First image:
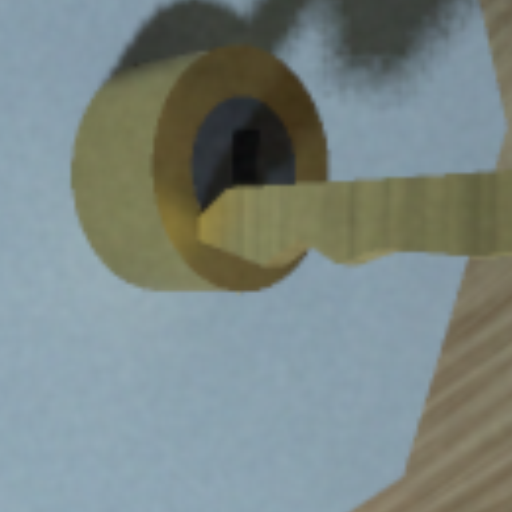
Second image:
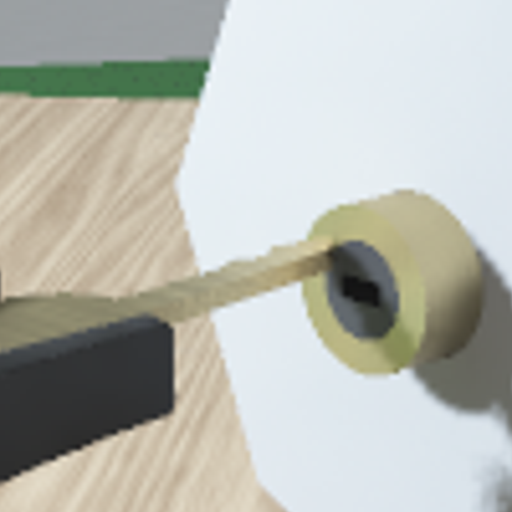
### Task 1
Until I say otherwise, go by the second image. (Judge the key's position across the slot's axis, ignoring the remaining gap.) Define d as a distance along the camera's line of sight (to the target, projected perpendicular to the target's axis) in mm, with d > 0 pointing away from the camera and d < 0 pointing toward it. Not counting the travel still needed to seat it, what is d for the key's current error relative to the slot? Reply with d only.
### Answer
3.5

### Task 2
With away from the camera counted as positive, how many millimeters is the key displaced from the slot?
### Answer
3.5 mm

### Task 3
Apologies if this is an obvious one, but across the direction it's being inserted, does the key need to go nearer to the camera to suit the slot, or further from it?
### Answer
nearer

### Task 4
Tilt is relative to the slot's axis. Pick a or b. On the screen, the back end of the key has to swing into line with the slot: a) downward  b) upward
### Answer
b

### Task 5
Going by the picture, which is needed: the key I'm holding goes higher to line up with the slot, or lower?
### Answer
lower

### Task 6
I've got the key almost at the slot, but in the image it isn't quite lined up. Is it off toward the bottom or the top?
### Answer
top
